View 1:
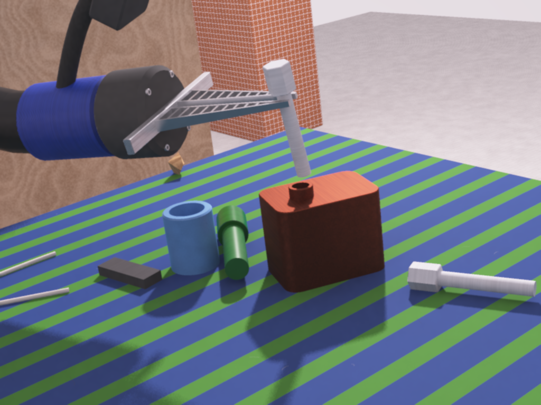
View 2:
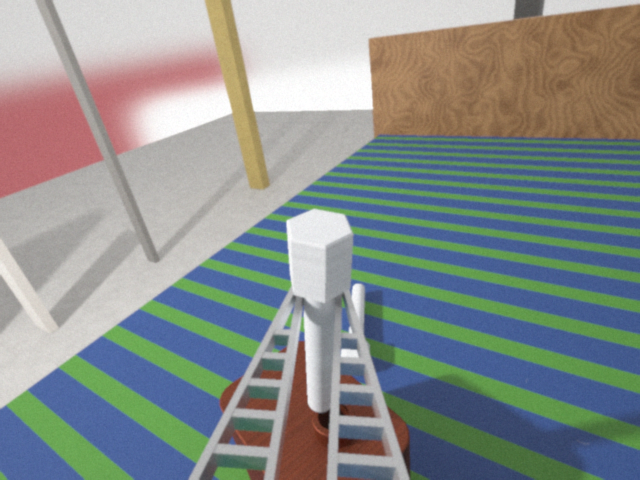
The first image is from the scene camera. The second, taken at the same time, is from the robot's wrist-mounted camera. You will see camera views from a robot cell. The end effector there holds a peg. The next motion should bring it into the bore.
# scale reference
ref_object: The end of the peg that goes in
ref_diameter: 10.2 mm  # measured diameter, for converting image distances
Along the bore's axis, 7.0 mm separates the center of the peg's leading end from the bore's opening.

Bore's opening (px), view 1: (300, 185)
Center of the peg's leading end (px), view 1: (304, 174)
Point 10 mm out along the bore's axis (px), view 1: (299, 172)
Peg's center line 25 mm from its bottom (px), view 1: (295, 142)
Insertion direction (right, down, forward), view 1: [0.12, 0.93, 0.36]
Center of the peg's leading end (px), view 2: (320, 400)
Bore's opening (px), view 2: (333, 415)
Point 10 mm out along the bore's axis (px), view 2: (330, 399)
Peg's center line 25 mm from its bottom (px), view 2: (320, 361)
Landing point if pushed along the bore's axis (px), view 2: (323, 411)
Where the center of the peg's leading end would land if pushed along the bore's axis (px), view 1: (305, 183)
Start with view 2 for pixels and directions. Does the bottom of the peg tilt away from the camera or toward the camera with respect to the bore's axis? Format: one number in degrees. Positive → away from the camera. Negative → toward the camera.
6.5
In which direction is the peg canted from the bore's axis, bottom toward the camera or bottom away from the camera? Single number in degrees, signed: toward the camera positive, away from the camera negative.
-6.5
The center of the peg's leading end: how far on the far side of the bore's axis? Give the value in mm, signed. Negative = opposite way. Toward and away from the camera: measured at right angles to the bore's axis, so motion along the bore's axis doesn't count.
3
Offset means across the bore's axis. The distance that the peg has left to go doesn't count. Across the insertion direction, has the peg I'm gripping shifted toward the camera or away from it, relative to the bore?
It has shifted away from the camera.
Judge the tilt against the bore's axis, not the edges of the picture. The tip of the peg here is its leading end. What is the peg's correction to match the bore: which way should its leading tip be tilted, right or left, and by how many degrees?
Right, 6.2 degrees
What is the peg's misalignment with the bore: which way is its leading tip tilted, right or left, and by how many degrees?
Left, 6.2 degrees
